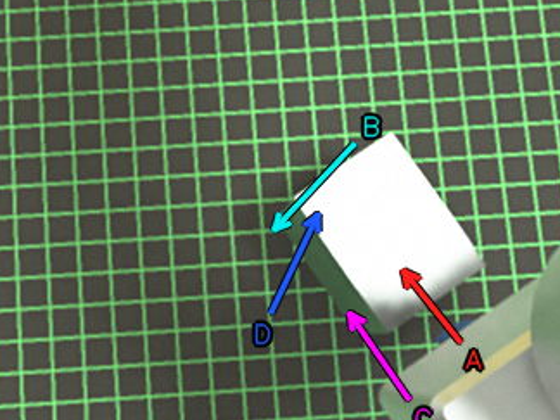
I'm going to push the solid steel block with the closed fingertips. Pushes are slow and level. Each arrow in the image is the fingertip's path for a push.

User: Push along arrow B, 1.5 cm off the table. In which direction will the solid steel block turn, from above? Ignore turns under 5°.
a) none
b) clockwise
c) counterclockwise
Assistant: c
